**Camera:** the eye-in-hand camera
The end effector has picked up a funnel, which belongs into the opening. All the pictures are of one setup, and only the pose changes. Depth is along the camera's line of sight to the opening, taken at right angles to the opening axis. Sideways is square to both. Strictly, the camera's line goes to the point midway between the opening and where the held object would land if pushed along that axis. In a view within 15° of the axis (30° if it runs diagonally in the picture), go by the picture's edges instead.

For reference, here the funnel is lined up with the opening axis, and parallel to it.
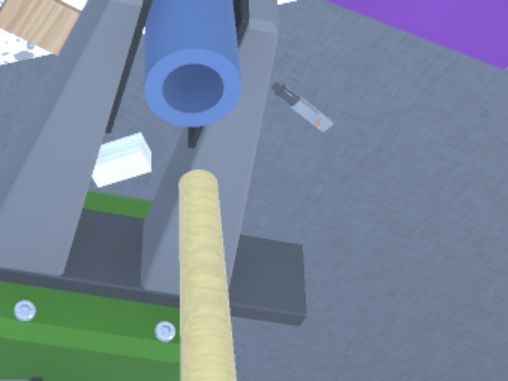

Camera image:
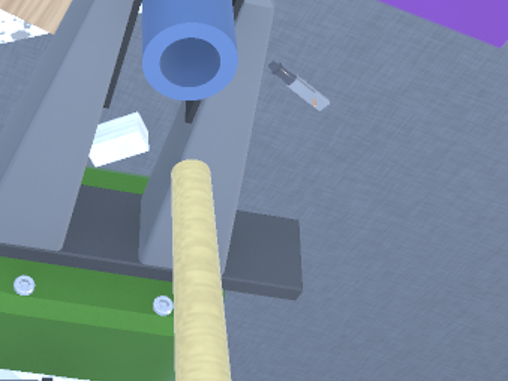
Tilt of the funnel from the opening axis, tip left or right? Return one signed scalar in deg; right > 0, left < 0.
-0.3
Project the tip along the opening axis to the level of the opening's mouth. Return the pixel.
(184, 56)

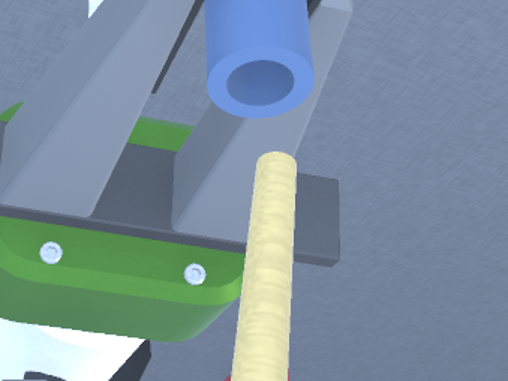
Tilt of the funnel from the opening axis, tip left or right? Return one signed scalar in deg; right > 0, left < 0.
6.4
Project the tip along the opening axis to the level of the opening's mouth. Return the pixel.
(271, 95)

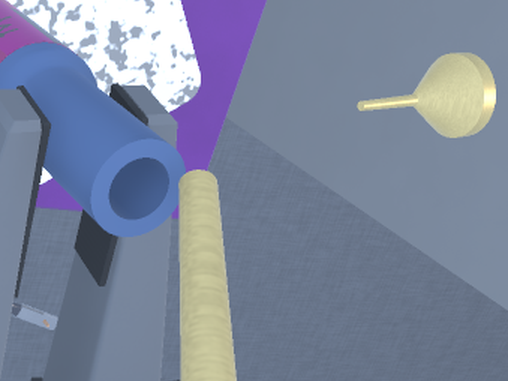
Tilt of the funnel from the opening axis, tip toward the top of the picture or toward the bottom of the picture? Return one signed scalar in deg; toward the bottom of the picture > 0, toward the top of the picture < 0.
-30.4
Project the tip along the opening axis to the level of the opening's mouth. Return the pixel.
(188, 176)

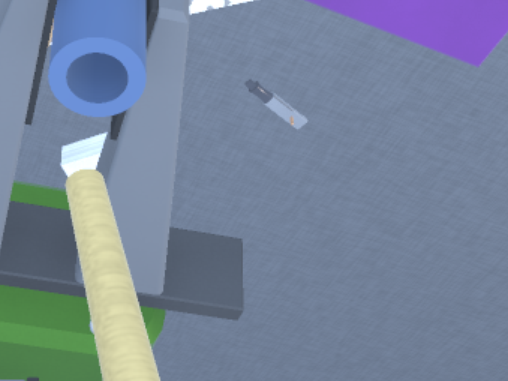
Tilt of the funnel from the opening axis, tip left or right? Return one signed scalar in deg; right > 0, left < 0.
-11.5
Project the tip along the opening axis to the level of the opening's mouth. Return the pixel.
(90, 83)

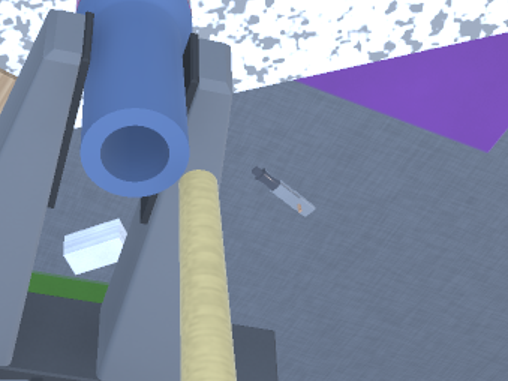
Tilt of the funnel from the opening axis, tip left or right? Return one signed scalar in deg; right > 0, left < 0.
0.9
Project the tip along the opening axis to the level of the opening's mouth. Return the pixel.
(197, 182)

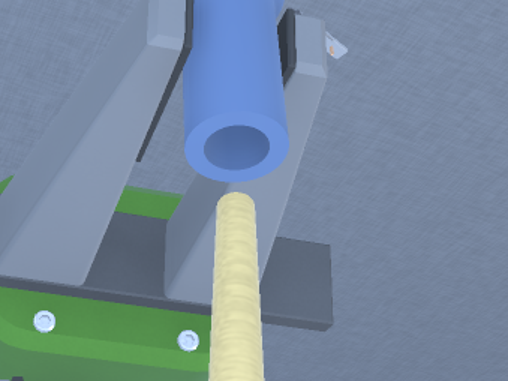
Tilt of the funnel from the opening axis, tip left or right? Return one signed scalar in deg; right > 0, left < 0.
2.0
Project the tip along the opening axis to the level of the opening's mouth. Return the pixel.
(233, 168)
